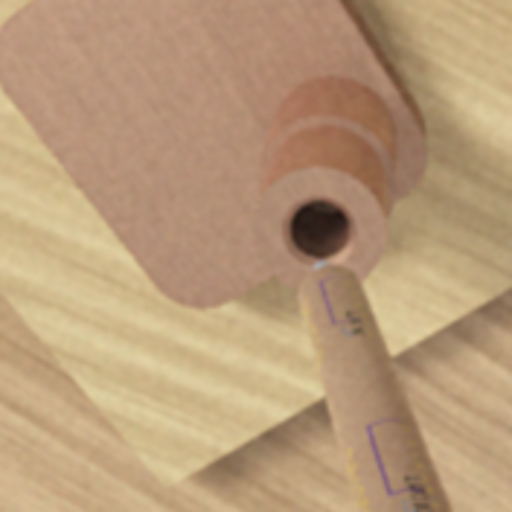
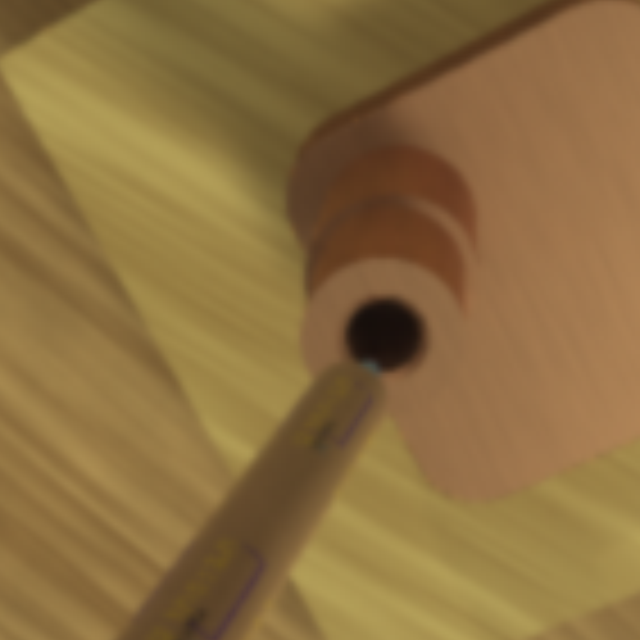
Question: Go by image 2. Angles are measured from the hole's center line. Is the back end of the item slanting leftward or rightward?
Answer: It slants leftward.

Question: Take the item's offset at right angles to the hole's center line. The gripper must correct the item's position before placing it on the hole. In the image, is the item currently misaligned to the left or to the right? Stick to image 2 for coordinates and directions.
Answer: To the left

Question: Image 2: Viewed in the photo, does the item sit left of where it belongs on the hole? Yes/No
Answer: Yes

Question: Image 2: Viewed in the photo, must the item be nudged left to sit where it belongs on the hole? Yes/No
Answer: No

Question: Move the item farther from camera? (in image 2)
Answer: Yes

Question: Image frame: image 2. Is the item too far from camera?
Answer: No

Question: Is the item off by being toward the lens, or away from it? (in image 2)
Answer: Toward the lens, 0.9 mm.
